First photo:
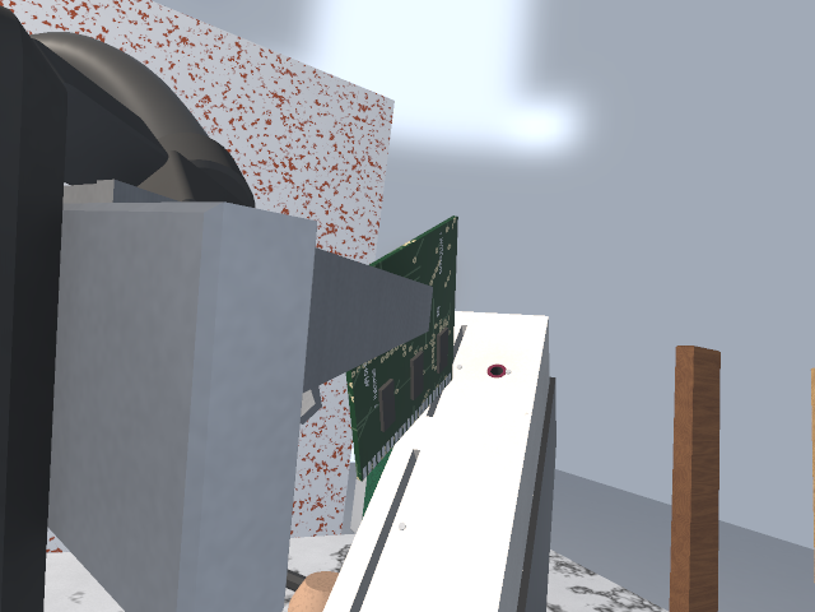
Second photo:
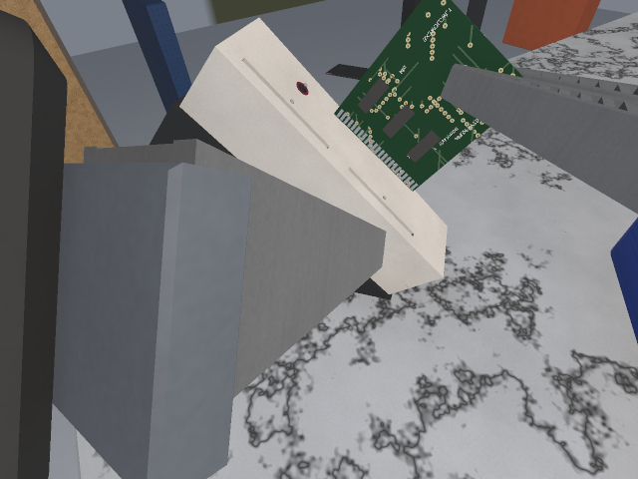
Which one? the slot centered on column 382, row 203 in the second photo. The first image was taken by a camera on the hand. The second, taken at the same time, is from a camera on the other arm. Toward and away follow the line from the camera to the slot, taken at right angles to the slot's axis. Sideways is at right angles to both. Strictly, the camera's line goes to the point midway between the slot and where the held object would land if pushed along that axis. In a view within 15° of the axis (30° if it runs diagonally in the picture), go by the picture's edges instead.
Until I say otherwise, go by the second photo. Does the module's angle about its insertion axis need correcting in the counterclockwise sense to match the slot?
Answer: Yes.
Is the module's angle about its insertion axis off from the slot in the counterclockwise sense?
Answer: No.
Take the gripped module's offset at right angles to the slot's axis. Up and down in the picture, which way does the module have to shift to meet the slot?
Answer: Down
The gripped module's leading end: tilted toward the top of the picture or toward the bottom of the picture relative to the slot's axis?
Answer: down
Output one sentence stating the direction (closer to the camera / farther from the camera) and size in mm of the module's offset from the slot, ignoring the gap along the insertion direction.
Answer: The module is 8.0 mm closer to the camera.
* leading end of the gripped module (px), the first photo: (410,423)
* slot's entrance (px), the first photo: (388,523)
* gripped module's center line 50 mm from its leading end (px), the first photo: (407,263)
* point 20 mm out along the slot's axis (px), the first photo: (371,478)
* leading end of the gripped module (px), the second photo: (374,152)
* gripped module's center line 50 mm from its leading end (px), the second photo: (473,49)
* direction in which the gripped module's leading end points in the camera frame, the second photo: [-0.57, 0.53, 0.63]
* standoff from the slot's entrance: 13.7 mm
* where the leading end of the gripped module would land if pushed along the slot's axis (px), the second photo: (351,168)
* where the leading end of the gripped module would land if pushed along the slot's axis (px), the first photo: (419,453)
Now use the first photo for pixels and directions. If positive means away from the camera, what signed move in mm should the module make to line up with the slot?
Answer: -17.8 mm
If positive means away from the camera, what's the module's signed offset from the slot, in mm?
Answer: +17.8 mm
